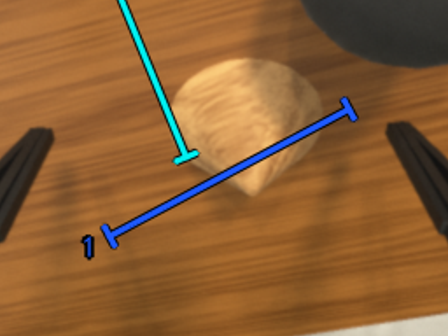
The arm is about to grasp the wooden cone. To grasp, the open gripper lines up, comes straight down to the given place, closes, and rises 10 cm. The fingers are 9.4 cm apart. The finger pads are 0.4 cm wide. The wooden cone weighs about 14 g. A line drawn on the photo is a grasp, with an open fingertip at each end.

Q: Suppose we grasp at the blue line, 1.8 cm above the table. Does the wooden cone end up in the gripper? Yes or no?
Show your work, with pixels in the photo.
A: Open fingertips: (109, 236) and (349, 109)
Way in: clear.
The fingers overlap it by 1.1 cm from their tips.
They meet a corner or a slope.
That's too steep for friction to hold.
Answer: No
